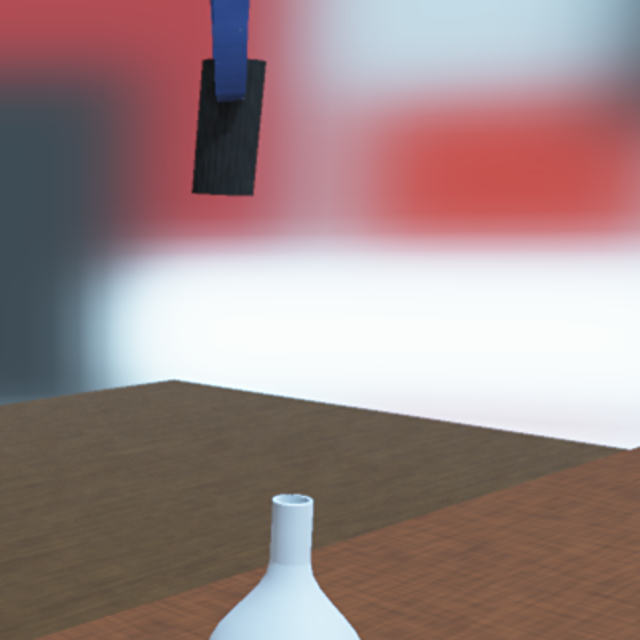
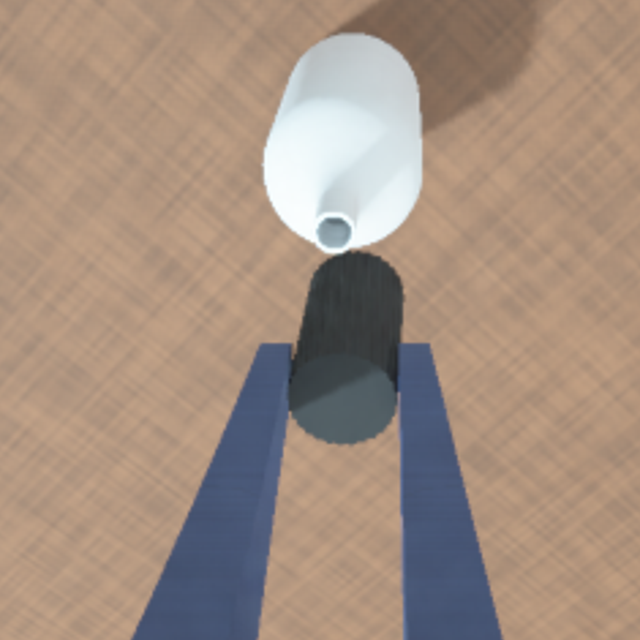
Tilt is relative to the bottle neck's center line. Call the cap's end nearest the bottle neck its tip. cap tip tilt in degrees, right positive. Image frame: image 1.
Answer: -4
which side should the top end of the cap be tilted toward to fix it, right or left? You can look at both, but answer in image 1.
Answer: left
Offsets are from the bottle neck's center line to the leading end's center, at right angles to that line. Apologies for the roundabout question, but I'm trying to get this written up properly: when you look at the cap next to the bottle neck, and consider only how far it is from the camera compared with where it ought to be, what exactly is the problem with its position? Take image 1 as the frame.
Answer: It's too far from the camera
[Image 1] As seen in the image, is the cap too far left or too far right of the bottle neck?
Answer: Too far left
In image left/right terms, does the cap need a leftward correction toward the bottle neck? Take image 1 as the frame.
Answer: No
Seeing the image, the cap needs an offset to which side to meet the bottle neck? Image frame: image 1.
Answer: The right
